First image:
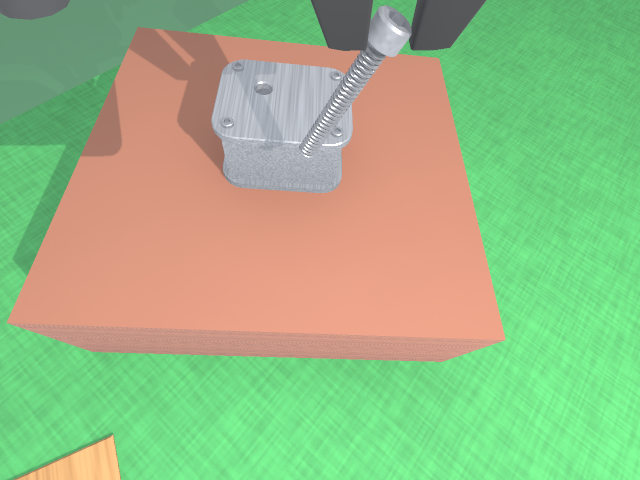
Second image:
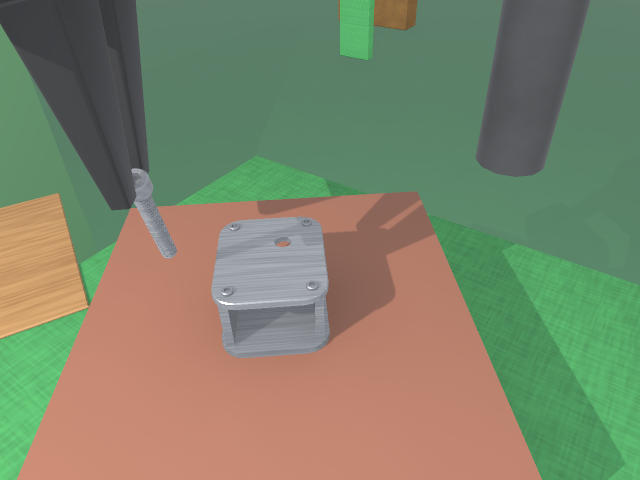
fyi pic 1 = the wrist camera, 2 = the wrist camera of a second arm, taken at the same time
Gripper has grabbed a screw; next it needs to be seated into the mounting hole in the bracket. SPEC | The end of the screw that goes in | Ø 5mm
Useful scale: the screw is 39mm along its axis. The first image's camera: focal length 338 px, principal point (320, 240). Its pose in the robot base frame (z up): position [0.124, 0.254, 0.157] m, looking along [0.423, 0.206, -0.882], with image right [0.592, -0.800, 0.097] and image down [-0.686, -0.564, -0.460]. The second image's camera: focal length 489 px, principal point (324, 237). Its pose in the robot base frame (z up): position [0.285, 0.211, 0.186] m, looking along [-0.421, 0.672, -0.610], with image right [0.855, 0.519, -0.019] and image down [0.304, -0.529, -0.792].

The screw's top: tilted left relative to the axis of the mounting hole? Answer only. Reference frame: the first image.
No
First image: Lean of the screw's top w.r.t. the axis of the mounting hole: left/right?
Right
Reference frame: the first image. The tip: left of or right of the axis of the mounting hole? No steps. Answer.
Right
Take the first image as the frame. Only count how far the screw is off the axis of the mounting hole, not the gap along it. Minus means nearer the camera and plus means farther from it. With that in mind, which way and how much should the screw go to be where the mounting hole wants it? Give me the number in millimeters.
+37.1 mm
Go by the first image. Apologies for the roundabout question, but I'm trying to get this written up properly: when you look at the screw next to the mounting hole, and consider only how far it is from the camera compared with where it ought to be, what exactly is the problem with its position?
It's too close to the camera
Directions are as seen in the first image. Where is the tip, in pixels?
(306, 151)
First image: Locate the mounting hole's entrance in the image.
(263, 88)
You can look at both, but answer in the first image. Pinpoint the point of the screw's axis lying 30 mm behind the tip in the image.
(370, 58)
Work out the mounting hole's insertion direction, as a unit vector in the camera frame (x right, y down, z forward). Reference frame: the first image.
[-0.10, 0.46, 0.88]
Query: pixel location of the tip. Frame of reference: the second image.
(169, 252)
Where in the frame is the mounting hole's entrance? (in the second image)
(283, 240)
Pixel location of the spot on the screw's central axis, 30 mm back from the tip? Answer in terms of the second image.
(142, 198)
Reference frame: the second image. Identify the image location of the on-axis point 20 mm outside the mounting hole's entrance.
(278, 194)
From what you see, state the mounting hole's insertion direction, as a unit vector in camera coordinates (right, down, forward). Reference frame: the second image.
[0.02, 0.79, 0.61]
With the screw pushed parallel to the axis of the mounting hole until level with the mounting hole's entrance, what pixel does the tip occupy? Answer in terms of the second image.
(175, 275)
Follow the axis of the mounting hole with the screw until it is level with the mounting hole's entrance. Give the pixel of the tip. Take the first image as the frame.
(304, 174)
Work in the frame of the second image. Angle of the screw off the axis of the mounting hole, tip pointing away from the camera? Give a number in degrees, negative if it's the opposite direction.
+22
